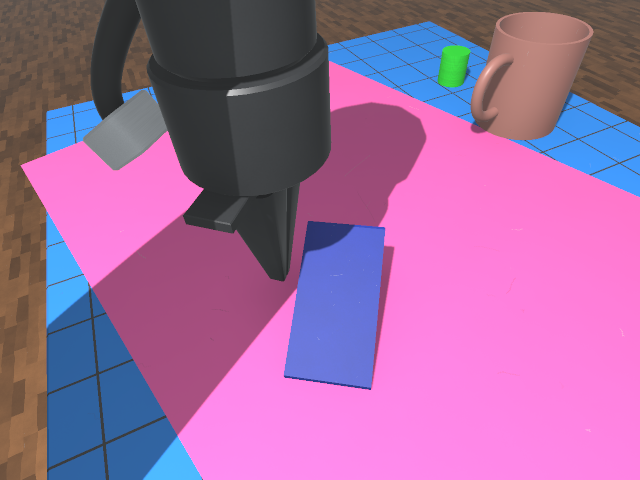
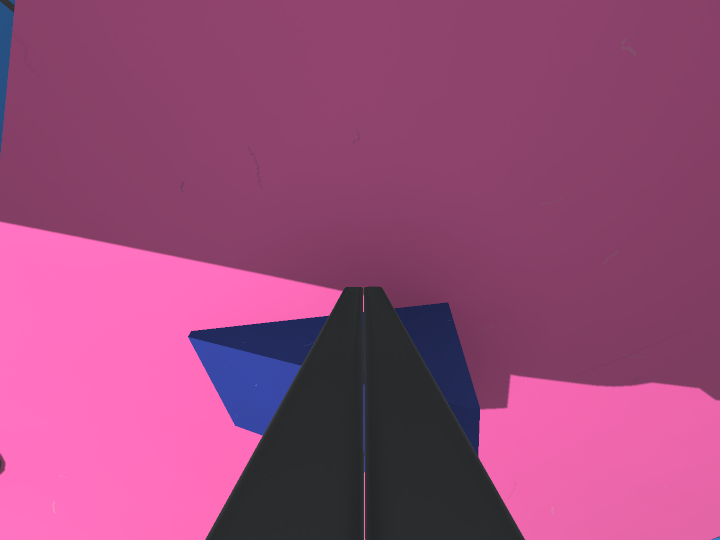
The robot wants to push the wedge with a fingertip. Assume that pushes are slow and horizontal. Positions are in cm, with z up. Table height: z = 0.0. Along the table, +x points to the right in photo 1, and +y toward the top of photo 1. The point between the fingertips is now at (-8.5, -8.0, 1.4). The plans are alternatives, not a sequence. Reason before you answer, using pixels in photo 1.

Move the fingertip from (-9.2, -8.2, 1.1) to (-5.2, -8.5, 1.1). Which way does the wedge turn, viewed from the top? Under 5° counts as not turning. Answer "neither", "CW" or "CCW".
Center of mass: (340, 288)
Path: (269, 280) to (329, 282)
Looking along the push, its line passes 0.8 cm left of the center of mass.
Pushing on the left turns it clockwise.
Answer: CW

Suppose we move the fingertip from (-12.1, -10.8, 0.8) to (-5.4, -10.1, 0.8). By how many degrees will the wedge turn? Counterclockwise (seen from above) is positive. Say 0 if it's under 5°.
Center of mass: (340, 288)
Path: (221, 316) to (326, 304)
Looking along the push, its line passes 0.7 cm right of the center of mass.
Pushing on the right turns it counterclockwise.
Answer: 6

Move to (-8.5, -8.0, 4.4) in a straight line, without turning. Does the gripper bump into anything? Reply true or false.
Path of the gripper's tip: (279, 275) to (274, 245)
Height above the table: 1.4 cm to 4.4 cm
Nothing is in the way.
Answer: false

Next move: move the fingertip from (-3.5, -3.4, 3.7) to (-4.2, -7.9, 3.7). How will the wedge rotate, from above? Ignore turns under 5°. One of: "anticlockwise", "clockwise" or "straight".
Center of mass: (340, 288)
Path: (351, 201) to (342, 248)
The line of the push goes through the center of mass.
That leaves almost no lever to turn it.
Answer: straight

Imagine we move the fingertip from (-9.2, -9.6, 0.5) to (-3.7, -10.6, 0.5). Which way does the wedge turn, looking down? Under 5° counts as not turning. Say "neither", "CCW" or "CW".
Center of mass: (340, 288)
Path: (268, 303) to (353, 313)
Looking along the push, its line passes 1.1 cm right of the center of mass.
Pushing on the right turns it counterclockwise.
Answer: CCW
